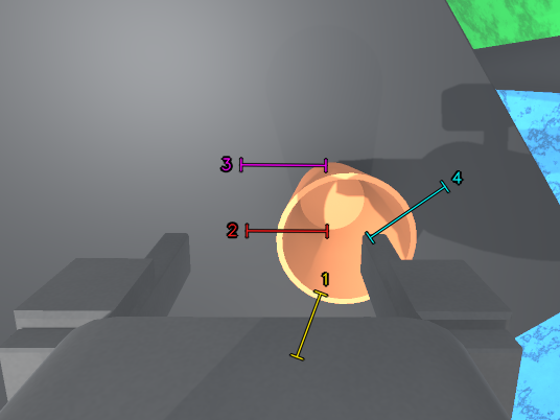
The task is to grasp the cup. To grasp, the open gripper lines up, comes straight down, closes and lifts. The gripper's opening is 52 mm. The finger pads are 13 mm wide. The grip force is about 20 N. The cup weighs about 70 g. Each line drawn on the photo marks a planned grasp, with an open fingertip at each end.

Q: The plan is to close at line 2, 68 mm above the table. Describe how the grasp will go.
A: It's held firmly, and lifts cleanly.
